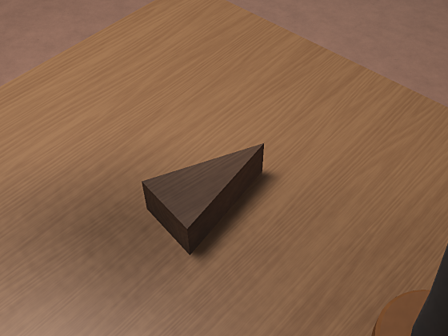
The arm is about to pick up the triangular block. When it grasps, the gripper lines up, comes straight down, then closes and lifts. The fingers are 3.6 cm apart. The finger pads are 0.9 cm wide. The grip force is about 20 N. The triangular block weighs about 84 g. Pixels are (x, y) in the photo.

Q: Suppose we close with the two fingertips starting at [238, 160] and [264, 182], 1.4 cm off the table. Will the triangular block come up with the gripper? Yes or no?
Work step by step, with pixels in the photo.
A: Way in: clear.
The fingers overlap it by 2.5 cm from their tips.
Width at the pads: 1.1 cm
Once gripped, the pads press on it about 15° from head-on.
Weight: about 84 g
Center of mass: [200, 196], 5.8 cm horizontally from the middle of where it's gripped
The pads can hold that.
Answer: Yes
